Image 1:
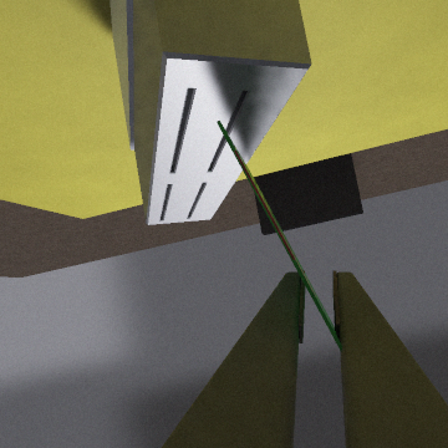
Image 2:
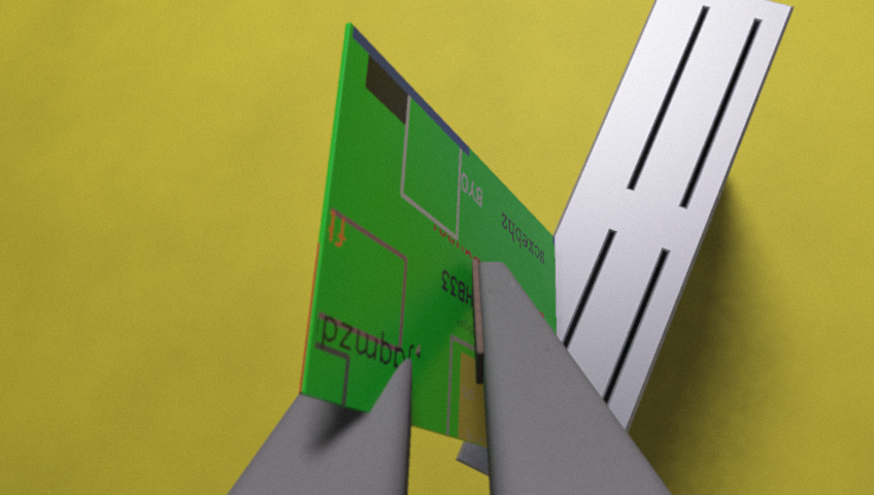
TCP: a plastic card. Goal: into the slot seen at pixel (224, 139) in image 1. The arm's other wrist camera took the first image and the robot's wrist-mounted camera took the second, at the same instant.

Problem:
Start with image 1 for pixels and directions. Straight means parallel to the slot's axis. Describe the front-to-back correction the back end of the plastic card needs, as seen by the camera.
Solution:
Leaning toward the camera

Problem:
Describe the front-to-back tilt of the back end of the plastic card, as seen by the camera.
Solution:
Leaning away from the camera

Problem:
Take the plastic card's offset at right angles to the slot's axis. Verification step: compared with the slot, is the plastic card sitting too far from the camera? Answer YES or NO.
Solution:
NO

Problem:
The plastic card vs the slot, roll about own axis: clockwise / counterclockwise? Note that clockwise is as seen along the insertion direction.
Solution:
counterclockwise

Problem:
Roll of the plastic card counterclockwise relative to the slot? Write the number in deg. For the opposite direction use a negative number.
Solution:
25

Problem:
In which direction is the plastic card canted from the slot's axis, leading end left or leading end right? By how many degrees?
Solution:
18 degrees left

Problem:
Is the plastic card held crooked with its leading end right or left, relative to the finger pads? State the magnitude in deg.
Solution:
28 degrees left
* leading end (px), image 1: [236, 150]
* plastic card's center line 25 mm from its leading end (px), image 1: [276, 224]
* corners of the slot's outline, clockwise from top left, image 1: [242, 93], [247, 94], [211, 170], [208, 170]
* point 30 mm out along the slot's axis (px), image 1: [241, 233]
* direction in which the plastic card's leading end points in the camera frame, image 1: [-0.48, -0.88, -0.03]
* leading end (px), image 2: [555, 345]
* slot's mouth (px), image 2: [570, 332]
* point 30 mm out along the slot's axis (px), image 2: [567, 308]
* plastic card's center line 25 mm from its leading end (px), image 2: [512, 315]
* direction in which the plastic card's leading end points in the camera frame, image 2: [0.49, 0.36, 0.80]
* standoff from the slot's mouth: 5.9 mm
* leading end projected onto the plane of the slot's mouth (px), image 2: [556, 348]
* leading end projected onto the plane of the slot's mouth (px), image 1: [232, 132]

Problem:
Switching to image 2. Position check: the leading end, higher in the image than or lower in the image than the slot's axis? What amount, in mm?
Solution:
3.9 mm lower

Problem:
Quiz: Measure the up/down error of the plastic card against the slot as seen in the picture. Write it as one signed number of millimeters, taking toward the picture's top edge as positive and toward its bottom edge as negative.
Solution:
-3.9 mm
